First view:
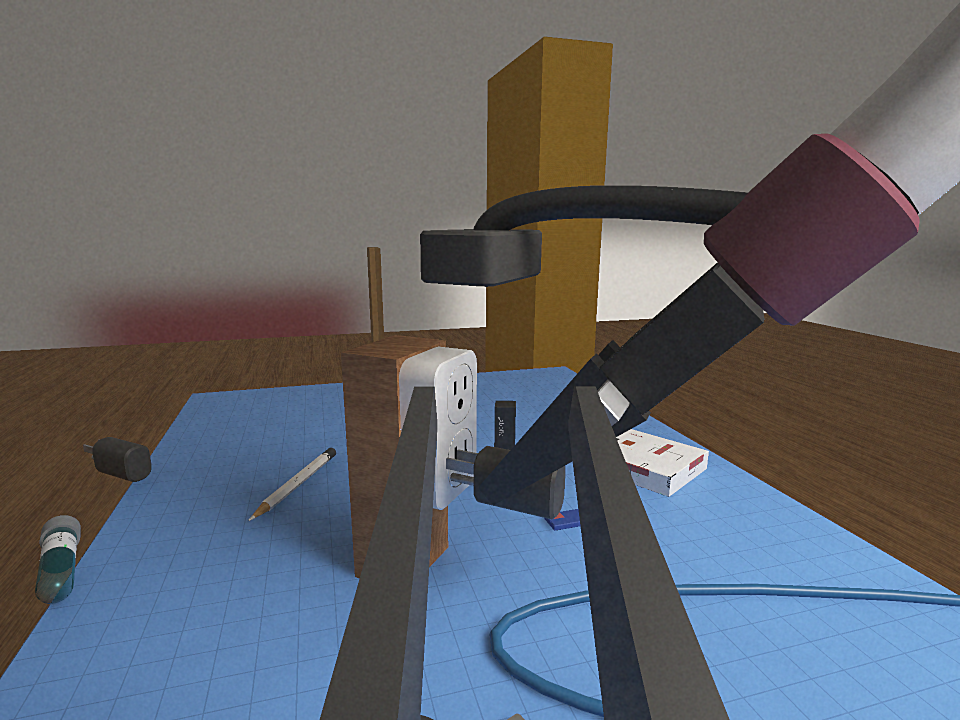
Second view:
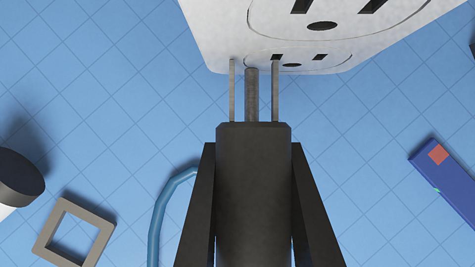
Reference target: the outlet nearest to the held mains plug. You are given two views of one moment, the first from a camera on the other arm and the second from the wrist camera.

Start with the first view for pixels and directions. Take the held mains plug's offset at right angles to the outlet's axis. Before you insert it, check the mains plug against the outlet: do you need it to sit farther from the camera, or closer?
Farther

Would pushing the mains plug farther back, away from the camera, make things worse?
No

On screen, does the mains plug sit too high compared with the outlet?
No

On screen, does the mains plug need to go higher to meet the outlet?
Yes
